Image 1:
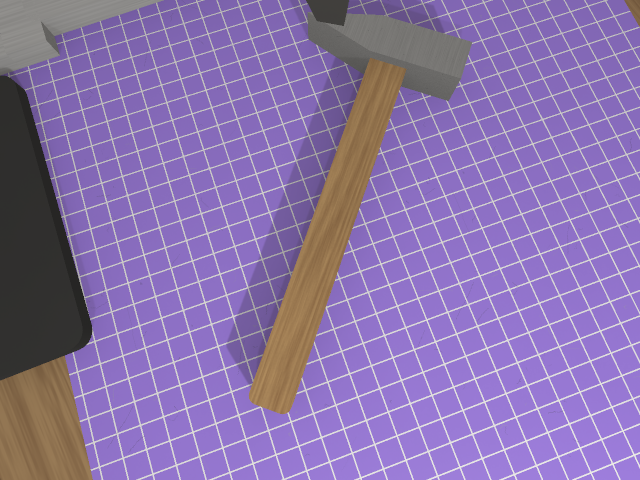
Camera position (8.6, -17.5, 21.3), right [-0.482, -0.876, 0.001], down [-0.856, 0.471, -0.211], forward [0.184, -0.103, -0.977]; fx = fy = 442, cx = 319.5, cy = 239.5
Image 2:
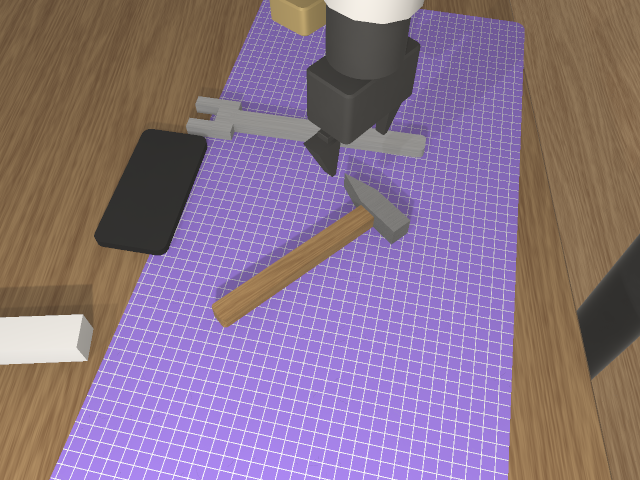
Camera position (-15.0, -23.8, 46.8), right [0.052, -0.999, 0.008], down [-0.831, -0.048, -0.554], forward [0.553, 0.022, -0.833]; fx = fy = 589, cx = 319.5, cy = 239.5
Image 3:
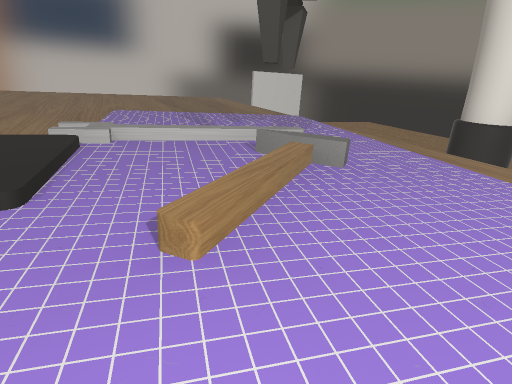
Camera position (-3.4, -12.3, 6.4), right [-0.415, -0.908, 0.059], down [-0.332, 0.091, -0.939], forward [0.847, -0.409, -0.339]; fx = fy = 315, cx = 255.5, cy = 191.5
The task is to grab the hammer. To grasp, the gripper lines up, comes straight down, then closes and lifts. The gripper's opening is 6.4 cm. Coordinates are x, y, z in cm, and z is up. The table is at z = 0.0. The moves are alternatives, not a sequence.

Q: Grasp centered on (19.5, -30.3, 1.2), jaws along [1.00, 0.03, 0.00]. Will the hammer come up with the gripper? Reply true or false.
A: false

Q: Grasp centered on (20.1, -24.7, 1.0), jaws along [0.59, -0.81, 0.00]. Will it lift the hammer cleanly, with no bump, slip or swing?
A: Yes.

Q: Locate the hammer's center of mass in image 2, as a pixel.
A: (367, 216)

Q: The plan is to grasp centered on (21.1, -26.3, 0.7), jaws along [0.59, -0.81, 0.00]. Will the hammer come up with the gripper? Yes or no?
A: Yes

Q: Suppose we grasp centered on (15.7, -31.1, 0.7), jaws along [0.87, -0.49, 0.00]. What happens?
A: The fingers miss it, and close on air.

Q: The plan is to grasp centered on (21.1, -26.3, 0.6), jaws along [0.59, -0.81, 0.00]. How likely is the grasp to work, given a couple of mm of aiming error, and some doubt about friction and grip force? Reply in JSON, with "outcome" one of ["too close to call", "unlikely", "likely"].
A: {"outcome": "likely"}

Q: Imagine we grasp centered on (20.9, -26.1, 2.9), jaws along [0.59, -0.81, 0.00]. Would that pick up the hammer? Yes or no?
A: No

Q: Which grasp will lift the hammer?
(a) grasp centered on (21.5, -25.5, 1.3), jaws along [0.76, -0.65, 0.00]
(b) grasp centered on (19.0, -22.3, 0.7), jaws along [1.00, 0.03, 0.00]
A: (a)

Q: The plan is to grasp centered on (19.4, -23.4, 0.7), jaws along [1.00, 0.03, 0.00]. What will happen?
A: A finger hits the hammer on the way in.

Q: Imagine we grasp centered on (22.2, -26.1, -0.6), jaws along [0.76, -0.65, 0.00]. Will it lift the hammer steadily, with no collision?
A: No

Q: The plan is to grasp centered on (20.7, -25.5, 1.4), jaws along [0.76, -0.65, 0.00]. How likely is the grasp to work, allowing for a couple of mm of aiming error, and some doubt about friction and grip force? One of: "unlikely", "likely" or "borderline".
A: likely
